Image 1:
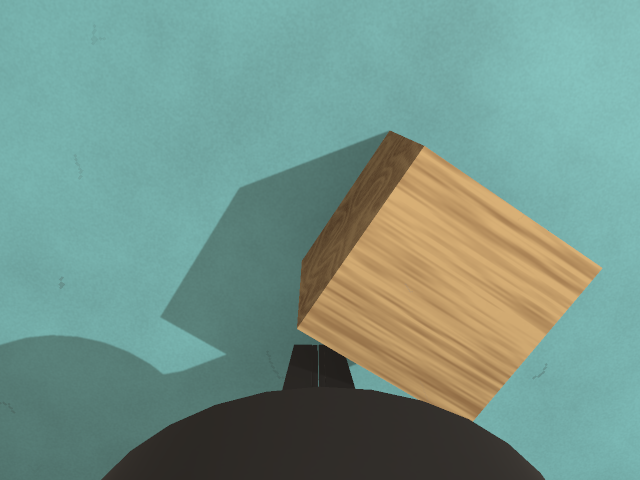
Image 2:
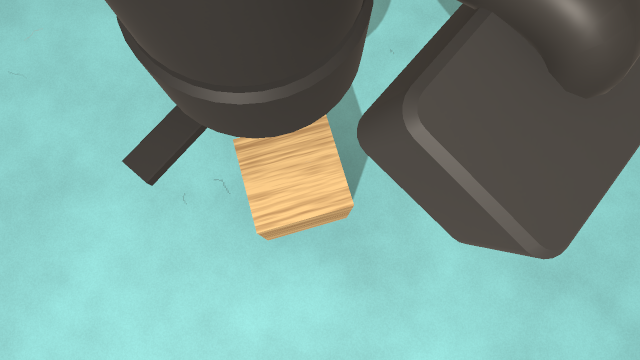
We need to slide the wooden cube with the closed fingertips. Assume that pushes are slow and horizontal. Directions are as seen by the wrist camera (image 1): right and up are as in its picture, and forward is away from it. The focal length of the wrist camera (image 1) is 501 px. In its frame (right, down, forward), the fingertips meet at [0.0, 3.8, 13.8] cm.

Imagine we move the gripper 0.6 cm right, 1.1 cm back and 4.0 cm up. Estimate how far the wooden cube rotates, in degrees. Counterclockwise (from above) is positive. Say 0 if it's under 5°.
-30

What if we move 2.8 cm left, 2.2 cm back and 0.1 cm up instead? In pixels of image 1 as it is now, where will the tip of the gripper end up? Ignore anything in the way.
[196, 397]

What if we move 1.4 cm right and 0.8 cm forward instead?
[367, 371]
